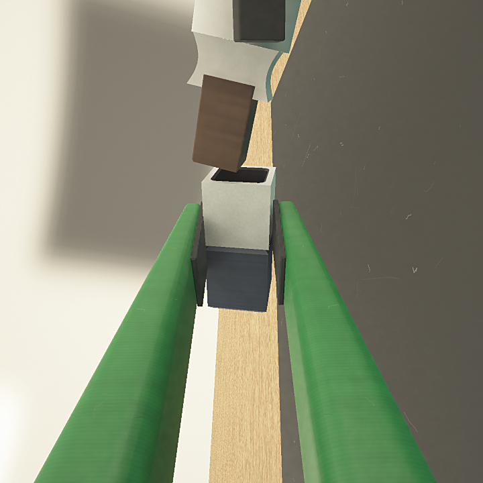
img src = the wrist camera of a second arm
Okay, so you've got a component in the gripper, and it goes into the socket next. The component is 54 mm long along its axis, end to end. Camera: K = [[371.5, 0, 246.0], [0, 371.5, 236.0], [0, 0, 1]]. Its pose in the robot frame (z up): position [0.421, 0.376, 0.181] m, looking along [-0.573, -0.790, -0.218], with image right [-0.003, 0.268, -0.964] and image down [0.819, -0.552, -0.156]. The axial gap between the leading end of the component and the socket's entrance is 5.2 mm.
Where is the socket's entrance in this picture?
(241, 174)
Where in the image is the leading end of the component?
(219, 161)
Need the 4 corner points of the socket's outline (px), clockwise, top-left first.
(222, 166), (267, 168), (263, 182), (211, 180)
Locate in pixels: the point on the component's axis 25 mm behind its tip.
(235, 68)
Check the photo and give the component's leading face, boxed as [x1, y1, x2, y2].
[192, 151, 244, 172]
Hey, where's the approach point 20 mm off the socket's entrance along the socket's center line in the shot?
(241, 105)
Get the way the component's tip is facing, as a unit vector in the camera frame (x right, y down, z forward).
[-0.20, 0.87, 0.45]
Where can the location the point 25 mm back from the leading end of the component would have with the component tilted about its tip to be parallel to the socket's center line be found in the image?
(217, 66)
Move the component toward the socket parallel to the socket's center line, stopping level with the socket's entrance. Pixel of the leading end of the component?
(220, 178)
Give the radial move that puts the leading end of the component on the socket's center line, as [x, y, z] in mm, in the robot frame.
[-4.5, -0.8, -6.6]
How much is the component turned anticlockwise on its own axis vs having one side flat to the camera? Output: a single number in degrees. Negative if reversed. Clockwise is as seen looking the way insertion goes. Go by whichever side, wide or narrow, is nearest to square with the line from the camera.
-11
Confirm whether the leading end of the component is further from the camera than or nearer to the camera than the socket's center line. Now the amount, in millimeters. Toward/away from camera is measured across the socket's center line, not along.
nearer, 4.9 mm
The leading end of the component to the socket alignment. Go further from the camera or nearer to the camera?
further
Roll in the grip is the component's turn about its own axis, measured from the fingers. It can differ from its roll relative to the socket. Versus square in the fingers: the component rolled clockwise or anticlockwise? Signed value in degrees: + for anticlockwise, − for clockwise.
-29
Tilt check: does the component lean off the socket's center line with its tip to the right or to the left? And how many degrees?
left, 11°
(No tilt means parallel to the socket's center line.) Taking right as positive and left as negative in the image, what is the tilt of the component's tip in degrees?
-11°
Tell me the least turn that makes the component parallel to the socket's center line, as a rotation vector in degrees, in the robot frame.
[10, 5, 3]
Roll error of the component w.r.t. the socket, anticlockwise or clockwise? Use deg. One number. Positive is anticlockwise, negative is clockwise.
-2
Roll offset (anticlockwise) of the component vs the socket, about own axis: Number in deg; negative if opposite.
-2
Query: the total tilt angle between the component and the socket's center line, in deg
11°
